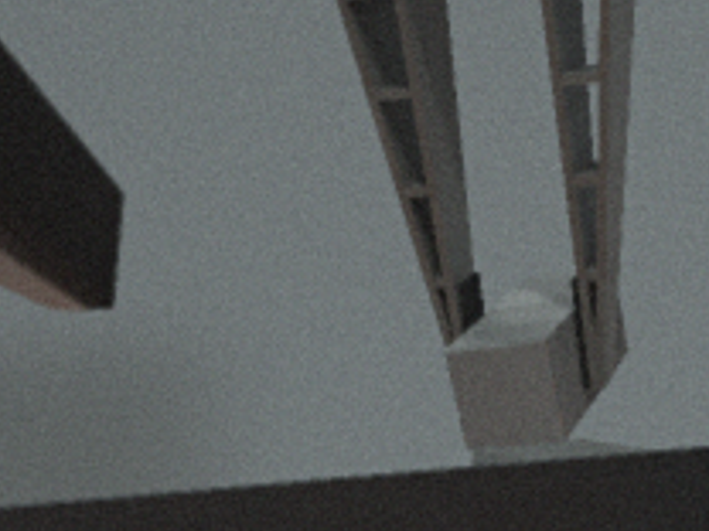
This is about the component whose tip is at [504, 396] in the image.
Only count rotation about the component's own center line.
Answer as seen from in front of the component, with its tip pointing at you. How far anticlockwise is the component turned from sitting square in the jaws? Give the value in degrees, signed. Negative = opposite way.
+5

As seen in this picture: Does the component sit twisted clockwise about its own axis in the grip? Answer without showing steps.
No

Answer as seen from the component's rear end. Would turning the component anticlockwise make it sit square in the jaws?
Yes
